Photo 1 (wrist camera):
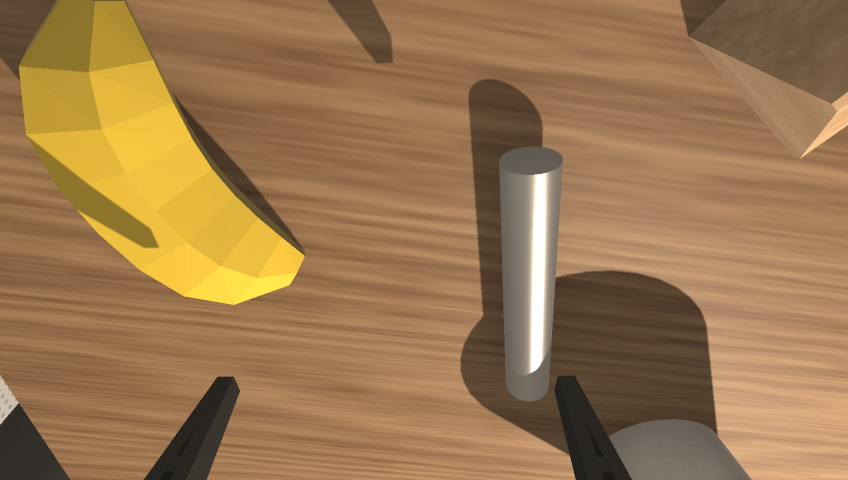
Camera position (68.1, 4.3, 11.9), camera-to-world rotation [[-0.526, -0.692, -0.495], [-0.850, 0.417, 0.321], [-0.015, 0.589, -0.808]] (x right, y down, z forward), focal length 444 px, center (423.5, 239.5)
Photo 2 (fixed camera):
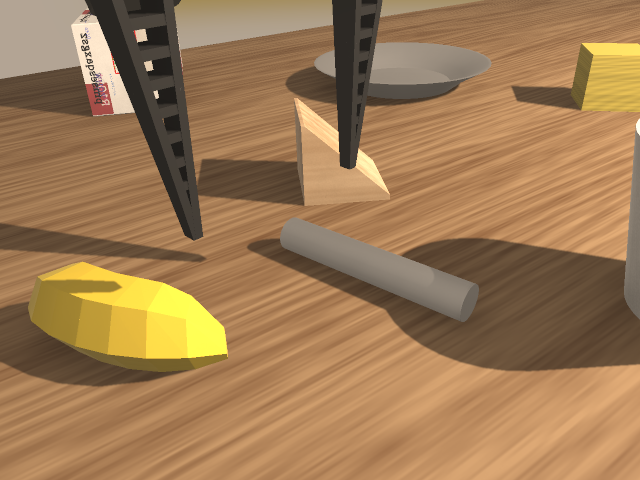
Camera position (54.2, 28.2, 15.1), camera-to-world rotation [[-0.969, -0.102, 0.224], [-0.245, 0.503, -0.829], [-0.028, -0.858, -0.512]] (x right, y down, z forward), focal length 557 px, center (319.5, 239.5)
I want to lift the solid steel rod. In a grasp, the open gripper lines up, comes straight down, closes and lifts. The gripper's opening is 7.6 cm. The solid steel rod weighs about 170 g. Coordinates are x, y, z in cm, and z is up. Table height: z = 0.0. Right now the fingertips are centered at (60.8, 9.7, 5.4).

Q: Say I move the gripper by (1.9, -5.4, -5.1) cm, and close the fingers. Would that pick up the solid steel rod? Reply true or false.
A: false
